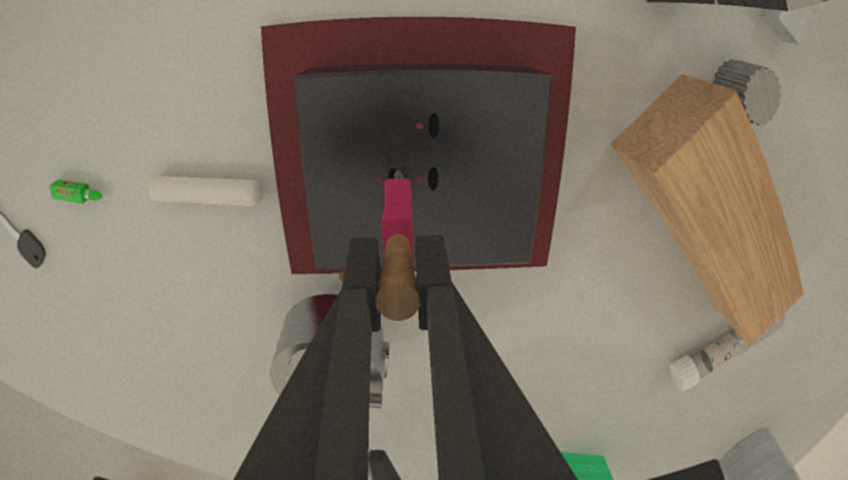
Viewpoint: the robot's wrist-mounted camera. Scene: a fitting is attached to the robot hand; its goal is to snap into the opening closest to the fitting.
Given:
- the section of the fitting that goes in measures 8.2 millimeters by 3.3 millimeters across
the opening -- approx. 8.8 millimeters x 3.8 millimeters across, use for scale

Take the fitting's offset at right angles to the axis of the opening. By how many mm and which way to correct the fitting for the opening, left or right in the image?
1.8 mm left
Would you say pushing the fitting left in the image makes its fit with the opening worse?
No
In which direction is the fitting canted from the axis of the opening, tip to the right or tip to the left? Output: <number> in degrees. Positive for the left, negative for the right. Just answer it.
-1
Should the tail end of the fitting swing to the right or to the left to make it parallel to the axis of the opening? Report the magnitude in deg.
1° right
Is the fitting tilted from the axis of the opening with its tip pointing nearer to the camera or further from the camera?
Nearer
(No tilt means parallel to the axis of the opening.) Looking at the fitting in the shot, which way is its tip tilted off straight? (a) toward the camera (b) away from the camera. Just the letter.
a
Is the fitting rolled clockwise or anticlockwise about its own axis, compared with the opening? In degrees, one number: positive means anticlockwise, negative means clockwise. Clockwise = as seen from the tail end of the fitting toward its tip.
1
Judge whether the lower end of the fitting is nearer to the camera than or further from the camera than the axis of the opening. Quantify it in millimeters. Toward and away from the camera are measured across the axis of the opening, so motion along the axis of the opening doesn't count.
0.3 mm further
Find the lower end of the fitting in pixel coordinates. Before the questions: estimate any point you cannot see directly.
(398, 181)
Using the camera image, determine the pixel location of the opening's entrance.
(393, 179)
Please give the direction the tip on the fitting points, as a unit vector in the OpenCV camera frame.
[-0.05, -0.54, 0.84]
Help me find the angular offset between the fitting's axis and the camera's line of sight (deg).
24
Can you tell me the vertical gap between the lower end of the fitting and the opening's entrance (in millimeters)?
0.4
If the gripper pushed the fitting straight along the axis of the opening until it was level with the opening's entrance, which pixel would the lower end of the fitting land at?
(398, 180)
